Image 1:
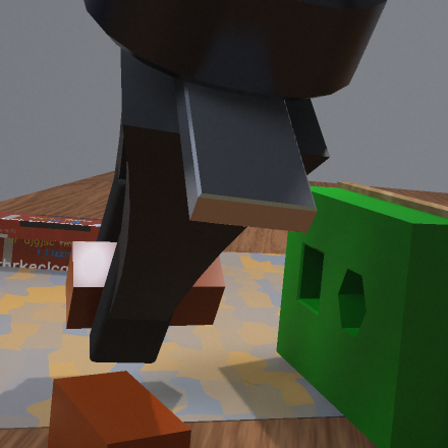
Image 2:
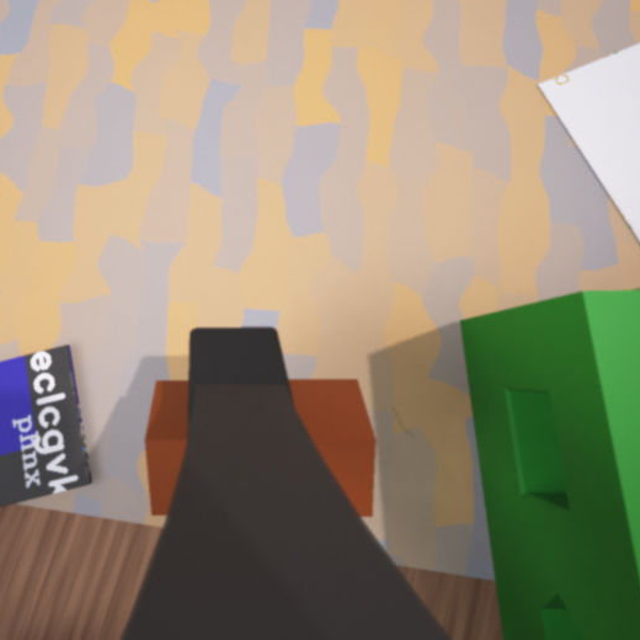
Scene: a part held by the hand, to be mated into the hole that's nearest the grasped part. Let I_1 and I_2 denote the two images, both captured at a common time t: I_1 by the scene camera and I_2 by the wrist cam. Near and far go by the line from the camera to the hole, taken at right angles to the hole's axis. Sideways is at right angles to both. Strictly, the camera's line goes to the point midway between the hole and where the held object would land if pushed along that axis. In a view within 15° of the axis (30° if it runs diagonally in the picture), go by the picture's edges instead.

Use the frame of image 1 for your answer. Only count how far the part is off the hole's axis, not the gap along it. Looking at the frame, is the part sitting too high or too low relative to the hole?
Too low
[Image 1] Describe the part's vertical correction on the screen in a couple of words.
Move it up
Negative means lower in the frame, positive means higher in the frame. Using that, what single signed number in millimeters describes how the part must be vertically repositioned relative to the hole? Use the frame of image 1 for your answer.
+2.0 mm
